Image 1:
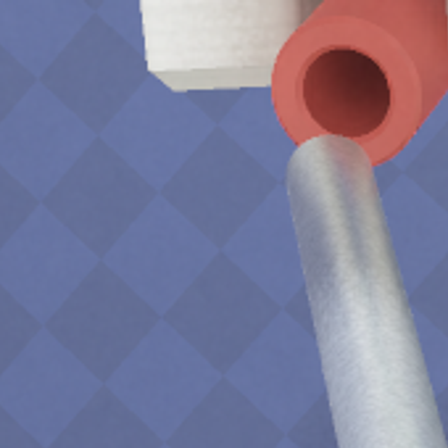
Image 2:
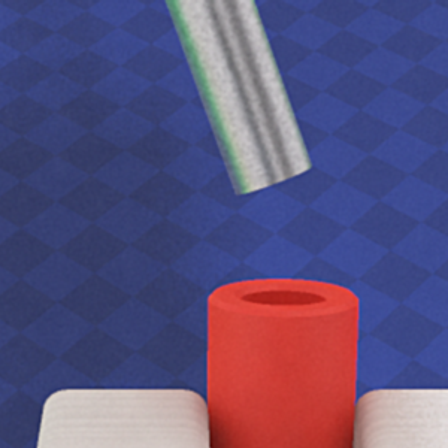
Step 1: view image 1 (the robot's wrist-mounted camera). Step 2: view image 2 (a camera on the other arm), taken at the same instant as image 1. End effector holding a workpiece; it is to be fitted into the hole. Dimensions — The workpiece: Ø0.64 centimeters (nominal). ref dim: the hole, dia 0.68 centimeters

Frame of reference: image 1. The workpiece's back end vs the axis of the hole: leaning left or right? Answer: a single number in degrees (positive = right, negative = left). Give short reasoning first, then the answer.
Tip at [329, 176]
30 mm back along its center line: [371, 357]
If it were straight, that would be at [199, 337]
The difference has a component of 163.7 px right
At about 15.2 px/mm, that's 163.7 / 15.2 = 10.8 mm
Its back end leans asin(10.8 / 30) = 21° that way, so its tip points left
=> 21

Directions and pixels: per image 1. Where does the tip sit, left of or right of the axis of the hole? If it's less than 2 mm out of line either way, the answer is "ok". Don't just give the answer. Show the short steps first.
Tip at [329, 176], hole at [344, 95]
Gap along the axis ≈ 8.4 mm
Pushed straight in, it lands at [359, 138]
Its miss has a component of 14.7 px right
Scale that way ≈ 12.95 px/mm
Offset = 14.7 / 12.95 = 1.1 mm
=> ok

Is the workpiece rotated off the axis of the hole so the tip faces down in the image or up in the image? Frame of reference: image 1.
Up

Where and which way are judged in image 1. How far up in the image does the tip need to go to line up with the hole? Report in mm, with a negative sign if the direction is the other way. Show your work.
Tip at [329, 176], hole at [344, 95]
Gap along the axis ≈ 8.4 mm
Pushed straight in, it lands at [359, 138]
Its miss has a component of 41.8 px down in the image
Scale that way ≈ 13.0 px/mm
Offset = 41.8 / 13.0 = 3.2 mm
=> 3.2
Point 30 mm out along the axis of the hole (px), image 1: [221, 240]
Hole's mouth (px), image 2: [283, 294]
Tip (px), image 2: [273, 180]
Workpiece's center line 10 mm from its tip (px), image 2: [230, 57]
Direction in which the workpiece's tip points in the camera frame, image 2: [0.35, 0.91, 0.21]
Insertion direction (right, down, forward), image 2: [0.00, 0.95, 0.30]
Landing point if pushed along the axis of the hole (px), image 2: [271, 285]
